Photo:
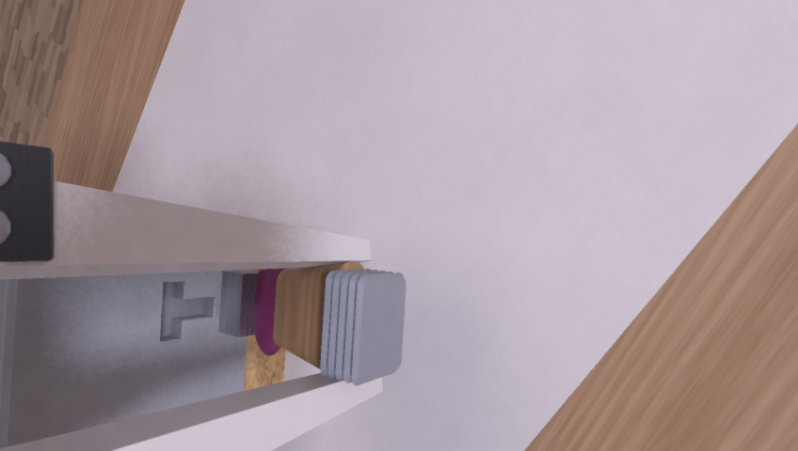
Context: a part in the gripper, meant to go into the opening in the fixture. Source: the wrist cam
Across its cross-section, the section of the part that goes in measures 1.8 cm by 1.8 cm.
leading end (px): [244, 298]
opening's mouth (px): [189, 309]
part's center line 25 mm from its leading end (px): [302, 310]
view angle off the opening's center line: 34°
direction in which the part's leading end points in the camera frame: [-0.82, -0.05, 0.57]
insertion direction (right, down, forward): [-0.82, -0.03, 0.57]
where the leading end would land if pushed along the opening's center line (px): [192, 289]
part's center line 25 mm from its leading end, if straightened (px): [302, 309]
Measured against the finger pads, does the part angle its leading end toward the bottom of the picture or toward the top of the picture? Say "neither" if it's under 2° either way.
up
